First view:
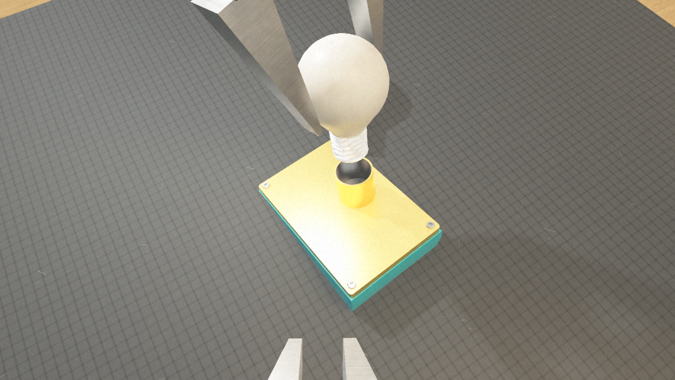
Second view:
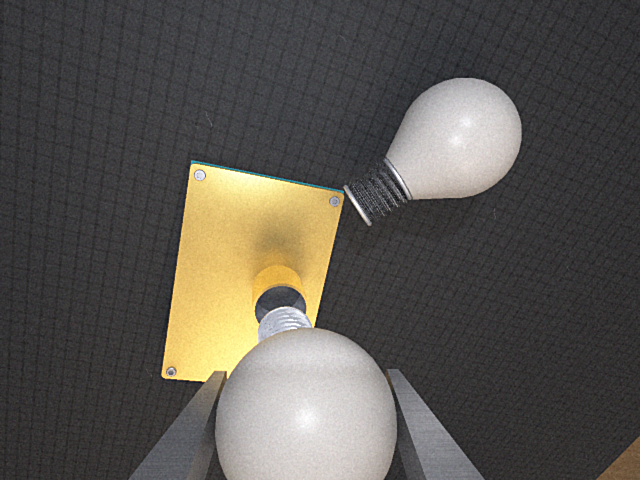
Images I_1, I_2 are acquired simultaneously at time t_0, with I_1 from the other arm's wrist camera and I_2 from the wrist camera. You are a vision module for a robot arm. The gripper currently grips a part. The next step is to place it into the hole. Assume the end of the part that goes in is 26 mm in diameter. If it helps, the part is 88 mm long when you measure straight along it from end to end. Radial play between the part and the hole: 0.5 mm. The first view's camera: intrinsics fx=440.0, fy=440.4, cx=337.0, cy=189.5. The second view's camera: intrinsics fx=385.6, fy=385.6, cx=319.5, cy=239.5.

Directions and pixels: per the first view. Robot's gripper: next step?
It's lined up and straight, so push it straight in.
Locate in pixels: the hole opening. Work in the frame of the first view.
(353, 170)
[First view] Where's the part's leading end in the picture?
(350, 150)
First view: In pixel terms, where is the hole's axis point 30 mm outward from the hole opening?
(349, 143)
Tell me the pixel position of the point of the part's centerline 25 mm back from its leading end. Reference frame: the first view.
(347, 124)
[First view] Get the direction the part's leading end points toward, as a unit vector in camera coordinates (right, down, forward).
[0.11, 0.63, 0.77]
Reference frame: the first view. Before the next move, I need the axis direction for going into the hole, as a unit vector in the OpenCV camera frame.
[0.13, 0.60, 0.79]
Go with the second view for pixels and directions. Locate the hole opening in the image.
(280, 310)
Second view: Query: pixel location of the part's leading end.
(284, 330)
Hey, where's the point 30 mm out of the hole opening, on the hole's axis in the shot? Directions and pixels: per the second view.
(285, 339)
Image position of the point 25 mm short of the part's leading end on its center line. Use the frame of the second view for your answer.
(291, 359)
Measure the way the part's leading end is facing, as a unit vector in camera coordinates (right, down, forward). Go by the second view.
[-0.21, -0.26, 0.94]
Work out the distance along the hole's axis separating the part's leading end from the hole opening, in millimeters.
22
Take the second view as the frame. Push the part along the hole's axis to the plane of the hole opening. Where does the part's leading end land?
(280, 310)
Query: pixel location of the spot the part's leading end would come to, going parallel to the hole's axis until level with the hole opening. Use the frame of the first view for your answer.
(353, 170)
